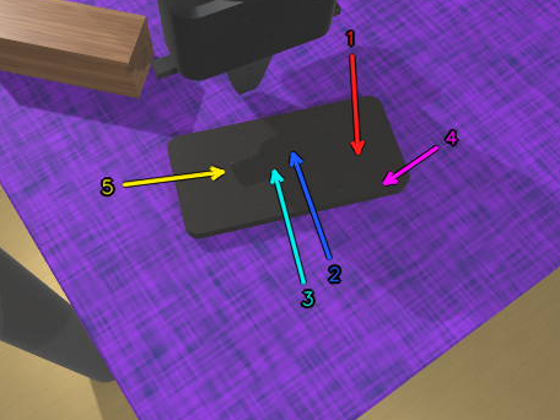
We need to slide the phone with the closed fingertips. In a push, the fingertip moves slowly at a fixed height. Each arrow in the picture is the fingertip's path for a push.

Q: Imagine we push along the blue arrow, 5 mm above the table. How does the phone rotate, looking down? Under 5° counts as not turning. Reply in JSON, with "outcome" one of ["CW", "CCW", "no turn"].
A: {"outcome": "CCW"}
